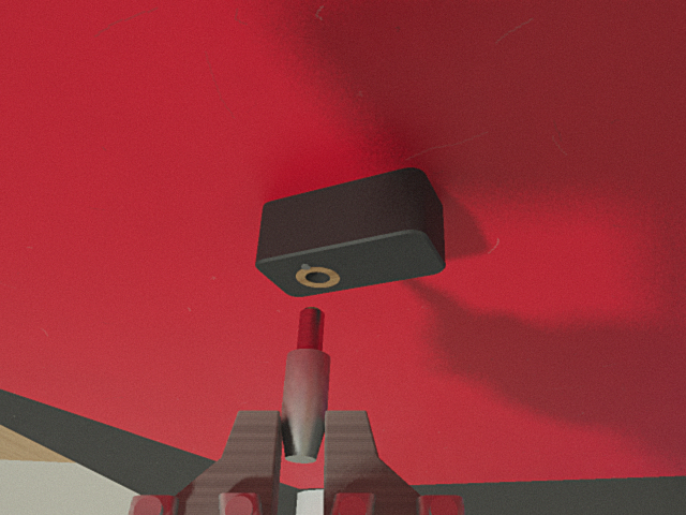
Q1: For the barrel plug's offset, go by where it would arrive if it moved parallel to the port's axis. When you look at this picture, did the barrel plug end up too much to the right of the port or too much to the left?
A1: left
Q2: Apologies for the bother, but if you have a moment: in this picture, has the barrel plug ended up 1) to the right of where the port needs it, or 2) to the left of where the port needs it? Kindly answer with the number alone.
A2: 2
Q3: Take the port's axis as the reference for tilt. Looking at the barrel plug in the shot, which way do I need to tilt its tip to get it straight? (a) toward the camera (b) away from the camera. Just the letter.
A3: a
